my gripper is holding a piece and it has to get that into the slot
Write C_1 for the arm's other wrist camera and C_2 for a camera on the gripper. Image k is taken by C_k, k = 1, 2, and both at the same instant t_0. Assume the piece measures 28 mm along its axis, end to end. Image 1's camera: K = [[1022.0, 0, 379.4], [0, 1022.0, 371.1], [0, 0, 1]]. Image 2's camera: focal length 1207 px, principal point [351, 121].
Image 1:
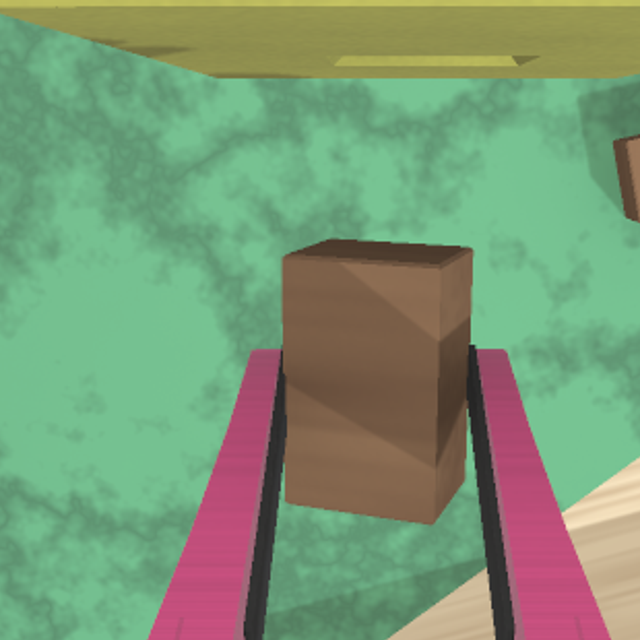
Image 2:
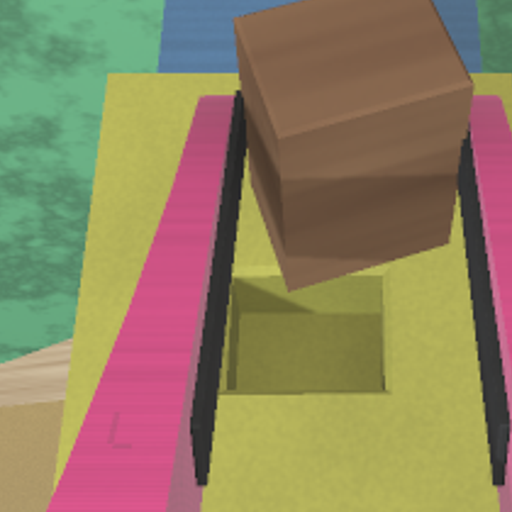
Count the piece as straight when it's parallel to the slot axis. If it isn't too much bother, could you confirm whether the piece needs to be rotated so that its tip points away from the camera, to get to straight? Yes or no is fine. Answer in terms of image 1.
Yes

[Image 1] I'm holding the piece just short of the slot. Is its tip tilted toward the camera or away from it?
Toward the camera.

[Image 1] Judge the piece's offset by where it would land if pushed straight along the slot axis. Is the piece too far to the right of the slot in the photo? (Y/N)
N

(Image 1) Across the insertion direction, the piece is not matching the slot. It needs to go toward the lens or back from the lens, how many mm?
Toward the lens, 4 mm.

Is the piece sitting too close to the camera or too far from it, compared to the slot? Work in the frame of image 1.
Too far

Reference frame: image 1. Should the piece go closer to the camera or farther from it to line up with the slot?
Closer
